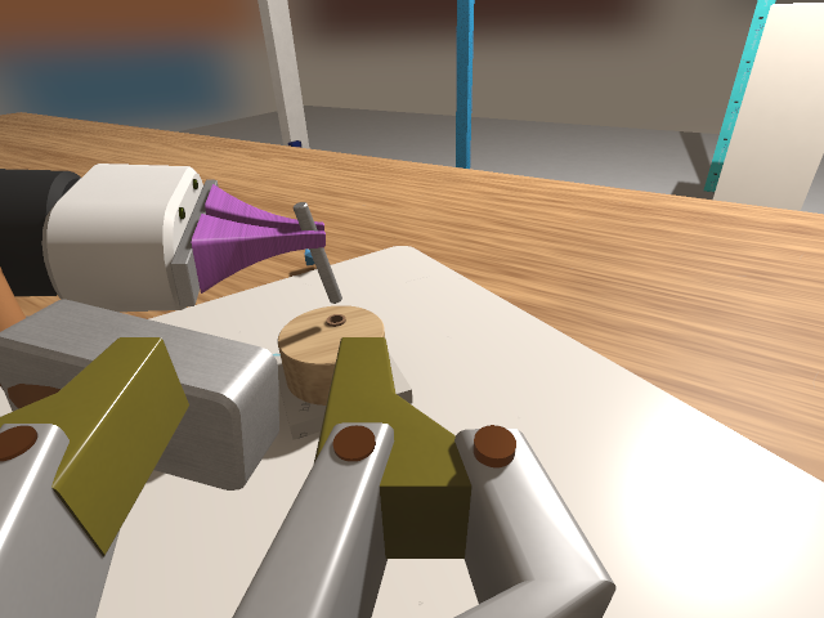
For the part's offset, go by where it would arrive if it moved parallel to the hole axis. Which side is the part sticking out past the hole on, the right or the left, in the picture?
right

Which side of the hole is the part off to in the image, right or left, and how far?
Right, 2 mm

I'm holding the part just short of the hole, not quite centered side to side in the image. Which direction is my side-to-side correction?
Leftward.

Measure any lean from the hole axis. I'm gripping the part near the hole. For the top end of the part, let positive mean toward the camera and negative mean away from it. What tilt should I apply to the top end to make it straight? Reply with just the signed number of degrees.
-4.5

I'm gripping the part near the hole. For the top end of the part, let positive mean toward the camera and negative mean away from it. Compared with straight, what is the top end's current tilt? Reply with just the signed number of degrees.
4.5

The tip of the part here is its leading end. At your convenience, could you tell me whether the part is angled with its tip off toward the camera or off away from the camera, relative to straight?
Away

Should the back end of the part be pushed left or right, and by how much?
Right, 10.7°
